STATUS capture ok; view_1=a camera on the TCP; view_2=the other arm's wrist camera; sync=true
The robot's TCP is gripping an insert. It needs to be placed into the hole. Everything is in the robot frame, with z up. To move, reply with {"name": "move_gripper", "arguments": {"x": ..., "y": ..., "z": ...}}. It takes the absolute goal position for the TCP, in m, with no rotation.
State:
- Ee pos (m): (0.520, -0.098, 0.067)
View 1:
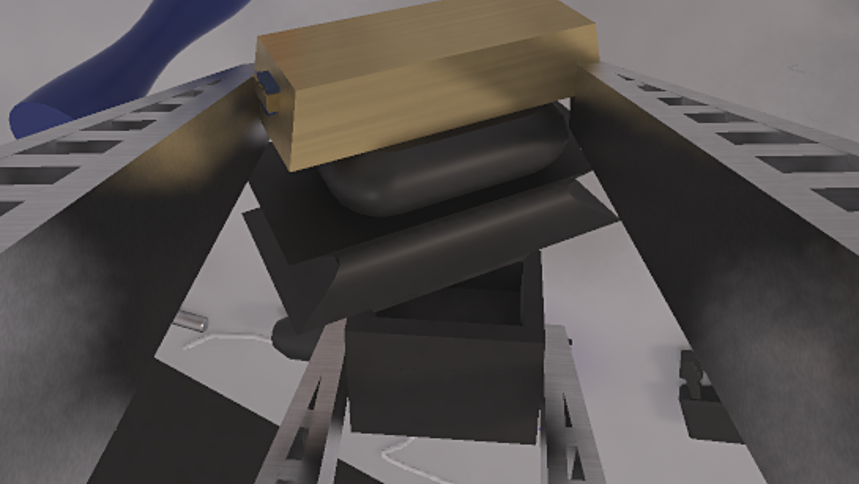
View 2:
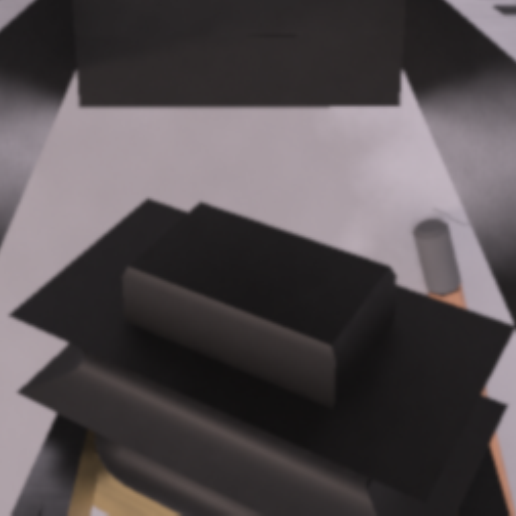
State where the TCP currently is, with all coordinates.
(0.520, -0.098, 0.067)
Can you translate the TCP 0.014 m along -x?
{"name": "move_gripper", "arguments": {"x": 0.506, "y": -0.098, "z": 0.067}}
